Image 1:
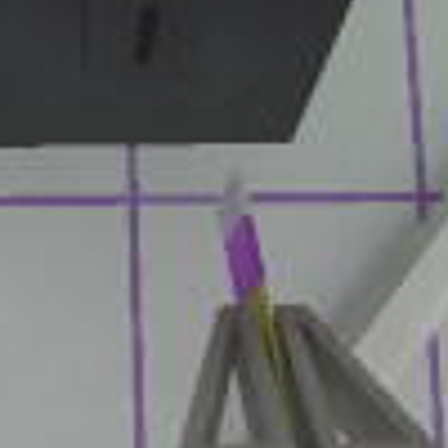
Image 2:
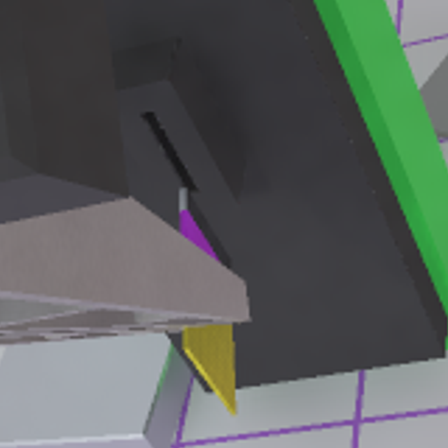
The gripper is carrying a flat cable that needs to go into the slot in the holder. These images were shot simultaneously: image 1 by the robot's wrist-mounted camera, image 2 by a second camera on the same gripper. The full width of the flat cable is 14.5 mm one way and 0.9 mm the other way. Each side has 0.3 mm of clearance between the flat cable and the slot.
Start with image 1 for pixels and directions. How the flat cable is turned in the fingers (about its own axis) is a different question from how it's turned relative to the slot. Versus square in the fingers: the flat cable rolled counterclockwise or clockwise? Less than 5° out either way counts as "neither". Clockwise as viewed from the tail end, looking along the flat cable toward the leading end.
neither
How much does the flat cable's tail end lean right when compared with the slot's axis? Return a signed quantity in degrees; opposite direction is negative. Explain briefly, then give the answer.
Leading end at (228, 189)
10 mm back along its center line: (251, 295)
If it were straight, that would be at (234, 296)
The difference has a component of 17.7 px right
At about 11.17 px/mm, that's 17.7 / 11.17 = 1.6 mm
Its tail end leans asin(1.6 / 10) = 9° that way, so its leading end points left
Final answer: 9
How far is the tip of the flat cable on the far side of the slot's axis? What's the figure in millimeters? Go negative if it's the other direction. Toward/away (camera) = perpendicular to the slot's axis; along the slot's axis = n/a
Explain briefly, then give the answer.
Image 1: leading end at (228, 189), slot at (147, 37)
Image 2: leading end at (205, 224), slot at (170, 154)
Let g be the gap along the axis, d the offset away from image 1's camera, and s the offset to the right in image 1
s ≈ 6.9 mm
In image 1 it looks 14.1 mm out along the axis: 0.94 g + 0.34 d - 0.01 s = 14.1
In image 2 it looks 6.7 mm across the axis (right is positive): 0.65 d + 0.76 s = 6.7
Solving: g = 14.3 mm, d = 2.2 mm
Final answer: 2.2
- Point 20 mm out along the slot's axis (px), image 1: (155, 247)
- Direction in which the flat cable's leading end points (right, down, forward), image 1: [-0.18, -0.95, 0.24]
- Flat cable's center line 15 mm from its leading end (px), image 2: (208, 309)
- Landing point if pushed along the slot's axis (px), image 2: (221, 153)
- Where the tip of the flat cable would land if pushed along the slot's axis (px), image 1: (221, 43)
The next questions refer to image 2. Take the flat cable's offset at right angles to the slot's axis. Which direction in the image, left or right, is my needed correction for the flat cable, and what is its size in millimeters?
Left, 6.8 mm
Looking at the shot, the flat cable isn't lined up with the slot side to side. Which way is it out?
Right
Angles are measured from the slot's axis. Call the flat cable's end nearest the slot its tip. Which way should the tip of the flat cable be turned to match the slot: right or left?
Right
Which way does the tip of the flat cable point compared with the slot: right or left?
Left
